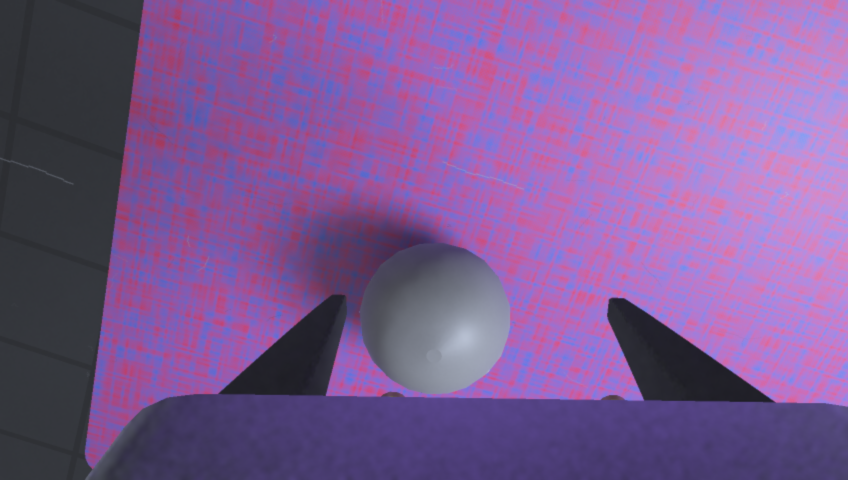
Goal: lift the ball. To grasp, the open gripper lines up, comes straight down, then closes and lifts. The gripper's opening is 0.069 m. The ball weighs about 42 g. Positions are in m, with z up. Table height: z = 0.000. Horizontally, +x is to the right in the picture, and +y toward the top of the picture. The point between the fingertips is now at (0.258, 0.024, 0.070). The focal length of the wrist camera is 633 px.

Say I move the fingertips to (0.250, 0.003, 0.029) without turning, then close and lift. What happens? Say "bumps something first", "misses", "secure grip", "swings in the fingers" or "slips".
secure grip
